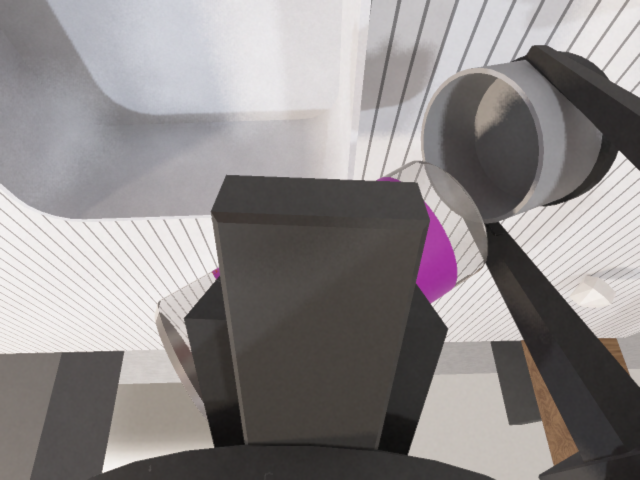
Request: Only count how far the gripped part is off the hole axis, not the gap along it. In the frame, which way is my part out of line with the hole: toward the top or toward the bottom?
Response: bottom

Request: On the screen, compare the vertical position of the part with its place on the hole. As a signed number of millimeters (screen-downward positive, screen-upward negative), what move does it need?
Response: -16 mm

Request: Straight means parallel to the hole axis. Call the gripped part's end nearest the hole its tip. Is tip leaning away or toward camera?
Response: toward

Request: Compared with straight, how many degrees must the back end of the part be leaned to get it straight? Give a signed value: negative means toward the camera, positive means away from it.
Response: -10°

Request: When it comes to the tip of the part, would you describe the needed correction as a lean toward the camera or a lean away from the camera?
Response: Away

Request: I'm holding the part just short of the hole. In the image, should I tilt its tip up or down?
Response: Down

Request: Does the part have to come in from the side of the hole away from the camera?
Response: Yes

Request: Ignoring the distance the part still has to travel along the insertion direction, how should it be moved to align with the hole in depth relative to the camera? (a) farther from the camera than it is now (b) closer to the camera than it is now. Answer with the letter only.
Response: b
